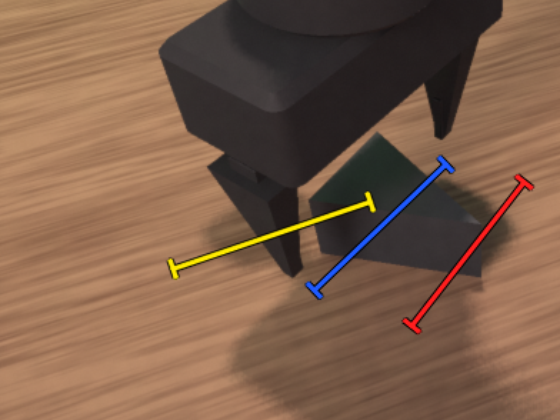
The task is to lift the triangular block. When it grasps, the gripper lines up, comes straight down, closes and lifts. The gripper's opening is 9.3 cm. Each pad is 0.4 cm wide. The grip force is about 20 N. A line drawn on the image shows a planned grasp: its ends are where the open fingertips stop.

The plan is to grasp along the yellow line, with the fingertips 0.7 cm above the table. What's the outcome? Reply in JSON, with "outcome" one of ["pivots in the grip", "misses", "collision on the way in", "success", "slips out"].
{"outcome": "collision on the way in"}
